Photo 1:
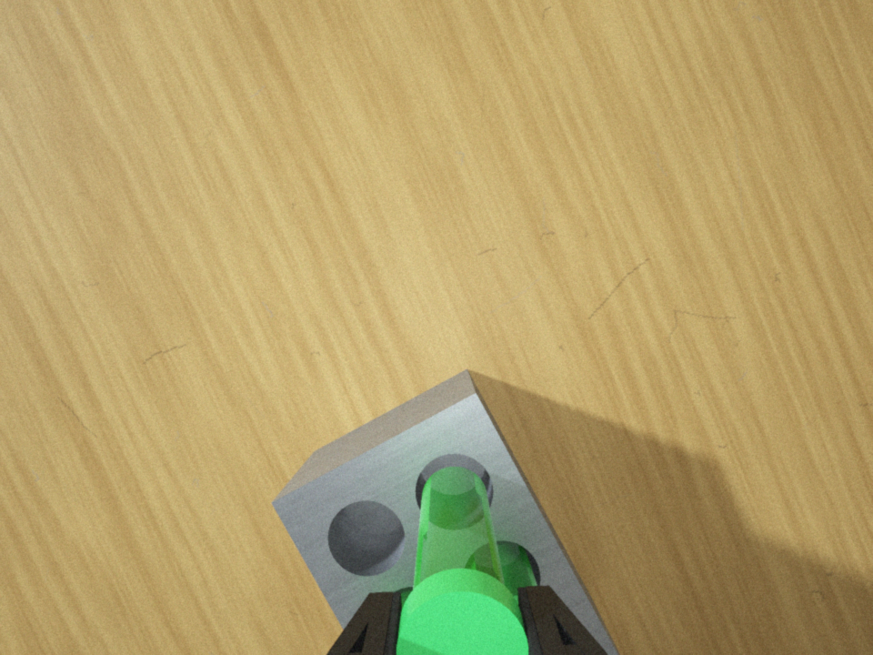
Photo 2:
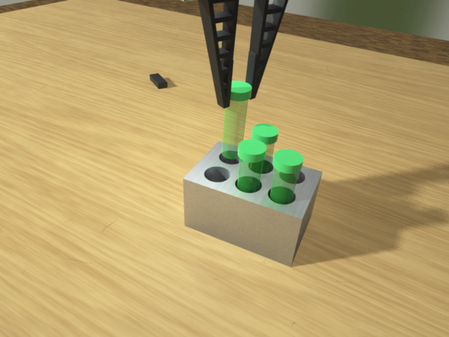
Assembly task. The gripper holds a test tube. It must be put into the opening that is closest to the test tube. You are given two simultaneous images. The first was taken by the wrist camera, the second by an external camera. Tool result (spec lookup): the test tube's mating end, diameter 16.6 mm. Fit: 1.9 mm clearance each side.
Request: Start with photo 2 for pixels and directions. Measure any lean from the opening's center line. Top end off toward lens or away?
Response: toward
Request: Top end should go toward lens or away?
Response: away
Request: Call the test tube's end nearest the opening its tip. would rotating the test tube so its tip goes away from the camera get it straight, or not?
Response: no
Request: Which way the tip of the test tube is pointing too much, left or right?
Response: It points too much to the left.
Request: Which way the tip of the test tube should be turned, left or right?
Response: It should be turned to the right.
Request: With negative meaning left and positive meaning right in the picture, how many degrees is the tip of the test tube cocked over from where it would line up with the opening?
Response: -2°
